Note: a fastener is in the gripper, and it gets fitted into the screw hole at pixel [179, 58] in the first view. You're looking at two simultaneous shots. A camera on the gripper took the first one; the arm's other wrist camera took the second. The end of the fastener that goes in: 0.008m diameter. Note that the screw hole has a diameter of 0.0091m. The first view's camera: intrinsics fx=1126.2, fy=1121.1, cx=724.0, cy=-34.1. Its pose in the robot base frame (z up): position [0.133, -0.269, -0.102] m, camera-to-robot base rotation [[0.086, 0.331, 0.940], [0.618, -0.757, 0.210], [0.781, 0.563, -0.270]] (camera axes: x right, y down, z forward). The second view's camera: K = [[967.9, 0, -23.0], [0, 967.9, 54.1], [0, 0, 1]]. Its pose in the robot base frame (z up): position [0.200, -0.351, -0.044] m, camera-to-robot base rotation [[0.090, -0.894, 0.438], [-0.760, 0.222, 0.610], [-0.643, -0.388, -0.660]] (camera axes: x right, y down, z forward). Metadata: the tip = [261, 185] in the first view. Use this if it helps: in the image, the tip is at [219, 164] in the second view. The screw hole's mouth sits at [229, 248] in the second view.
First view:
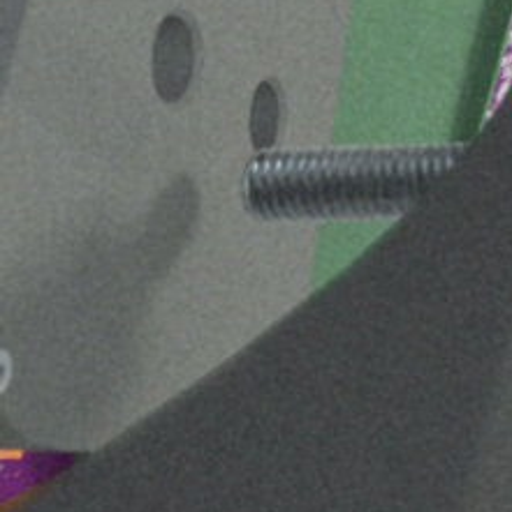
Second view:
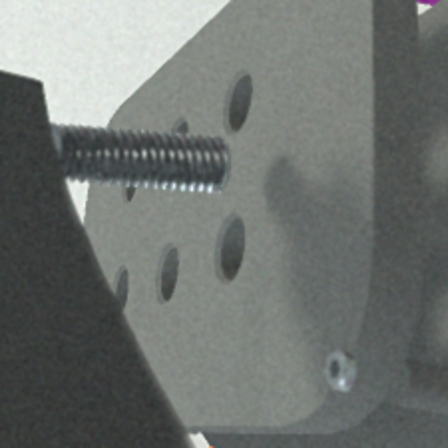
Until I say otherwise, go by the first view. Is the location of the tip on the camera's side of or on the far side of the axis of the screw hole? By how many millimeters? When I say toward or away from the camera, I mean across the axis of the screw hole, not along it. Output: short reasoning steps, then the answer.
The first view: tip at [261, 185], screw hole at [179, 58]
The second view: tip at [219, 164], screw hole at [229, 248]
Let g be the gap along the axis, d the offset away from the first view's camera, and s the offset downward in the first view
s ≈ 13.1 mm
In the first view it looks 8.2 mm out along the axis: 0.89 g + 0.46 d - 0.03 s = 8.2
In the second view it looks -10.8 mm across the axis (down is positive): -0.87 d - 0.5 s = -10.8
Solving: g = 7.1 mm, d = 4.9 mm
=> 4.9 mm to the far side
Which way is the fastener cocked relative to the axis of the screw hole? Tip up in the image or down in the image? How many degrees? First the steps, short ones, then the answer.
Tip at [261, 185]
10 mm back along its center line: [350, 183]
If it were straight, that would be at [355, 184]
The difference has a component of 2.1 px up in the image
At about 9.68 px/mm, that's 2.1 / 9.68 = 0.2 mm
Its rear end leans asin(0.2 / 10) = 1° that way, so its tip points down in the image
=> 1° down
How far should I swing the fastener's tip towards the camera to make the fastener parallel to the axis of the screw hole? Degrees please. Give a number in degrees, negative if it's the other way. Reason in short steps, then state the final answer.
Tip at [261, 185]
10 mm back along its center line: [350, 183]
If it were straight, that would be at [355, 184]
The difference has a component of 4.6 px towards the camera
At about 3.48 px/mm, that's 4.6 / 3.48 = 1.3 mm
Its rear end leans asin(1.3 / 10) = 7° that way, so its tip points away from the camera
=> 7
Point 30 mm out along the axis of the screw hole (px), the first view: [468, 56]
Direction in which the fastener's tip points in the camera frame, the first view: [-0.99, 0.05, 0.16]
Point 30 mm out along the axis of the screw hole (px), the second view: [30, 208]
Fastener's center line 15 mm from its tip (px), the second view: [115, 156]
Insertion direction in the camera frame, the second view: [0.97, 0.21, 0.12]
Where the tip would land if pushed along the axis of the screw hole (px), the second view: [267, 175]
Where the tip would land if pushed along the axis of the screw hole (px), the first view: [195, 185]
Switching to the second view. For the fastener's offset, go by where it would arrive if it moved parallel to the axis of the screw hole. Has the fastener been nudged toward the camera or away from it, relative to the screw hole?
Toward it
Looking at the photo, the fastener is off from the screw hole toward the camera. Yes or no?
Yes
